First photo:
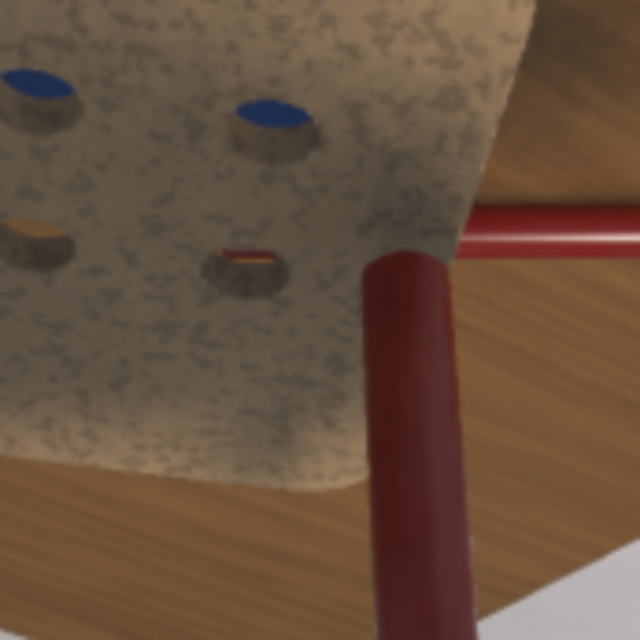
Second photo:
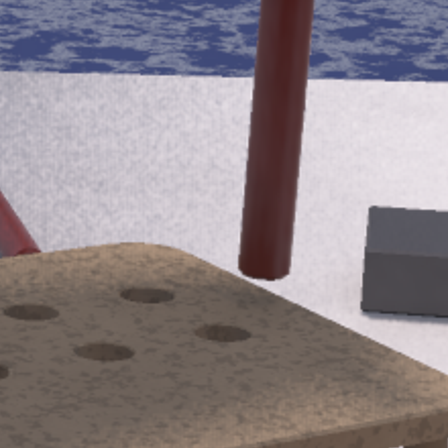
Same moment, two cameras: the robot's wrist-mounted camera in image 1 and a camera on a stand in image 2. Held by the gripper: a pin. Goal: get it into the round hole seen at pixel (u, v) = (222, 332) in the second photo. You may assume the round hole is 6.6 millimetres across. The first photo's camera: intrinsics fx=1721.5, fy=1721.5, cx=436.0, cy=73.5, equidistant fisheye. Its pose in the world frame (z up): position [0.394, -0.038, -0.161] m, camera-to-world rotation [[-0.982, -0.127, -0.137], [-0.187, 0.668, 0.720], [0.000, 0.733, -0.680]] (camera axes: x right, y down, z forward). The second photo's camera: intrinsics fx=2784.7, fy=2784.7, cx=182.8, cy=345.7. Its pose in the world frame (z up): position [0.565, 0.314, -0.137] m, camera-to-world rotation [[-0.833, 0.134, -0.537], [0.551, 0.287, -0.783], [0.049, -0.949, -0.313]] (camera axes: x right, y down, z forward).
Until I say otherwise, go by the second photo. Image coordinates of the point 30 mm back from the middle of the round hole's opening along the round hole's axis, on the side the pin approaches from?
[236, 77]

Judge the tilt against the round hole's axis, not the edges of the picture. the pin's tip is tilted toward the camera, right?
yes

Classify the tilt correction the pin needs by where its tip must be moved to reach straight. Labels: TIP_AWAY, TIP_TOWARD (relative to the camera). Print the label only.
TIP_AWAY

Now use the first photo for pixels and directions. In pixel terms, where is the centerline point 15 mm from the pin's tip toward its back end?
[415, 455]

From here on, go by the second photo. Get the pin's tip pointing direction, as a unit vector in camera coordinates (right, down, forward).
[-0.08, 0.96, 0.26]

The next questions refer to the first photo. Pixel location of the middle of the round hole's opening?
[246, 274]

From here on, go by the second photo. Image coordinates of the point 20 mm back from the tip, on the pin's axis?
[278, 109]

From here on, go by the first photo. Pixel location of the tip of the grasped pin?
[404, 271]

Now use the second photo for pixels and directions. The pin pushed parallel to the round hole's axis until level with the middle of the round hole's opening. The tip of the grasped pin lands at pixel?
[261, 303]

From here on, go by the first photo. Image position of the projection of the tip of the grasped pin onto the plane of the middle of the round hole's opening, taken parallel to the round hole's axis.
[405, 232]

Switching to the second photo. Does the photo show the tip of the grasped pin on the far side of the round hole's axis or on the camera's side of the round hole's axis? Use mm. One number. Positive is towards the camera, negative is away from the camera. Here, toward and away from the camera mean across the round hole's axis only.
-12.1

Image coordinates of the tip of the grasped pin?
[263, 275]

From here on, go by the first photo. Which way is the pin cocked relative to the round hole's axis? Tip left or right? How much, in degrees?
3° left

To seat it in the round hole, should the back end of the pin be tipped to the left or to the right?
left
